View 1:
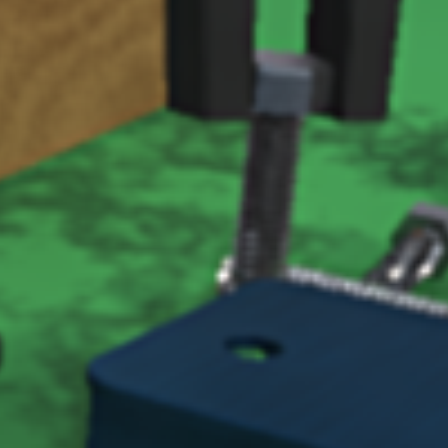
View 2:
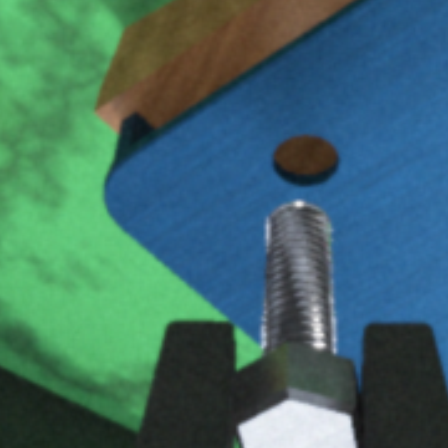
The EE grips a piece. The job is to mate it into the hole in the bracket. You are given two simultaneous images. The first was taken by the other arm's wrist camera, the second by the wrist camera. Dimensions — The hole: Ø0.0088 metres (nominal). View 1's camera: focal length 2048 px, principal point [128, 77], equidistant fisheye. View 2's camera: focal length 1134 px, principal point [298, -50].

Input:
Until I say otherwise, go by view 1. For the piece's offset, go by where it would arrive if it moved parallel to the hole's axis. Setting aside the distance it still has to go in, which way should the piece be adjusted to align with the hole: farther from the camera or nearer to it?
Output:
Farther
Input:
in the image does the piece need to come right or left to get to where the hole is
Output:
right
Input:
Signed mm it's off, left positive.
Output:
0.7 mm
